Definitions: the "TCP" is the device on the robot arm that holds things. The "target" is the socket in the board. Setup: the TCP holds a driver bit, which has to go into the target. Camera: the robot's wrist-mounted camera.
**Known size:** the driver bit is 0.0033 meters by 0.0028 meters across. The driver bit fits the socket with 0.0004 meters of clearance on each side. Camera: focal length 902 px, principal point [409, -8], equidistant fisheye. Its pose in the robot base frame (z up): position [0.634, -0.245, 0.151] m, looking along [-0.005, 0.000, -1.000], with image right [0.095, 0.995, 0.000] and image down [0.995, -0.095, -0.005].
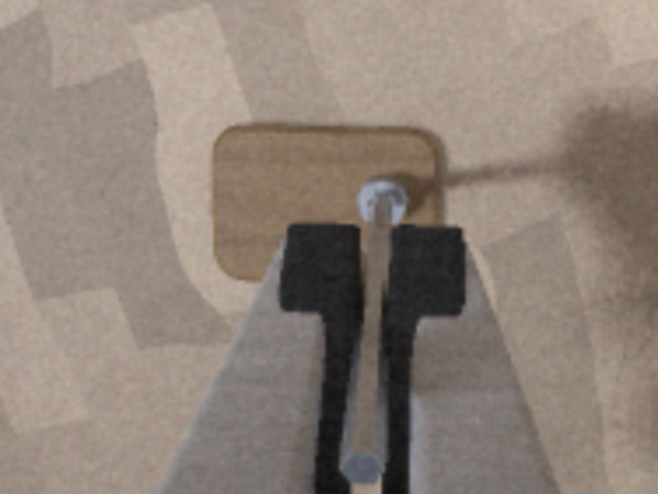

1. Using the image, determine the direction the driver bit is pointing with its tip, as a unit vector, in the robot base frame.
[-0.01, -0.01, -1.00]

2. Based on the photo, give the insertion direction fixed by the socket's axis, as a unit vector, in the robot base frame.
[0.00, 0.00, -1.00]

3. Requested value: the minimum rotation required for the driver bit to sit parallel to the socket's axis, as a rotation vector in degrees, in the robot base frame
[1, 0, 0]

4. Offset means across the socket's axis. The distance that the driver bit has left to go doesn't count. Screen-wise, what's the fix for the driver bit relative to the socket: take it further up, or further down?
Take it further down on the screen.

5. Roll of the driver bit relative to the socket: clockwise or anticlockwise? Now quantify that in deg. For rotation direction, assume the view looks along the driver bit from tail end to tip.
Unclear from this view: probably between 12° clockwise and 30° anticlockwise. A closer look or another angle would help.

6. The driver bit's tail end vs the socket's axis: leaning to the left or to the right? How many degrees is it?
1° right
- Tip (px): [381, 201]
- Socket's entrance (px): [382, 204]
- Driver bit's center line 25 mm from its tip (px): [378, 244]
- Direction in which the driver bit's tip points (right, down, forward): [-0.01, 0.00, 1.00]
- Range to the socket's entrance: 14.7 cm

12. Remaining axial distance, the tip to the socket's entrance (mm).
Can't tell exactly from nearly end-on: probably 0 to 7 mm. A side view would settle it.
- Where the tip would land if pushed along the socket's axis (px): [381, 198]
